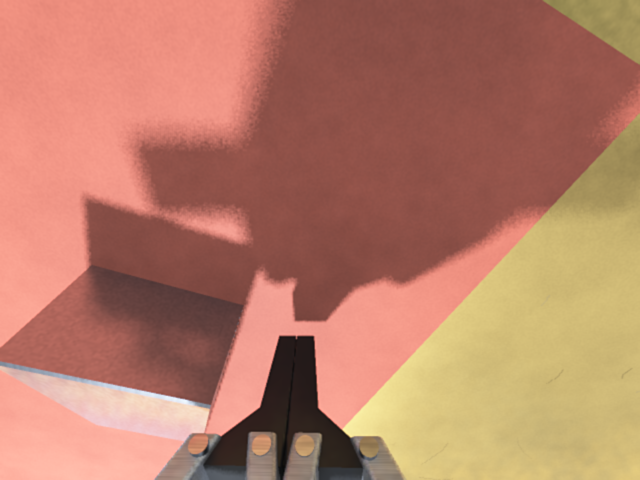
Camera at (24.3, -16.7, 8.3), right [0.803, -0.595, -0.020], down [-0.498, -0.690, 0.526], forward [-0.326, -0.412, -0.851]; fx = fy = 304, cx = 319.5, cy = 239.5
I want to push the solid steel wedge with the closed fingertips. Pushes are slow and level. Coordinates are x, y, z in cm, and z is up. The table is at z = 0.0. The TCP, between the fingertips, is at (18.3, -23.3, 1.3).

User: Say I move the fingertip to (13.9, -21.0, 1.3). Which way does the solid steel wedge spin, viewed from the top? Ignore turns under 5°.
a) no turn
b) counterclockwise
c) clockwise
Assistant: b

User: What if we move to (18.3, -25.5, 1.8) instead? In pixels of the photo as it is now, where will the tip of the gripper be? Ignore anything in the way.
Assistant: (334, 394)

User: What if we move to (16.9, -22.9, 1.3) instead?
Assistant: (262, 357)

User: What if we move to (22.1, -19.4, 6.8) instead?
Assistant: (312, 455)

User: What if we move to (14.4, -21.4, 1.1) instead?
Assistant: (185, 358)

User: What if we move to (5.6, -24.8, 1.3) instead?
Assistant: (122, 460)
